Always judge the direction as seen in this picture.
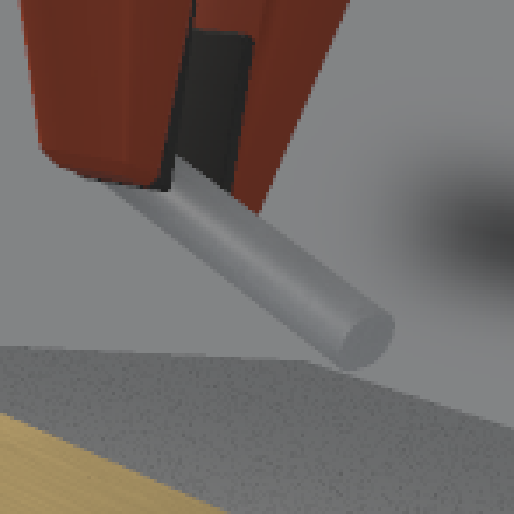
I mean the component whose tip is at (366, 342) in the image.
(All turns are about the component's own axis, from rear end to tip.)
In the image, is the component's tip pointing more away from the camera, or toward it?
Toward
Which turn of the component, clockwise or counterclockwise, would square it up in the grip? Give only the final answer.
Clockwise
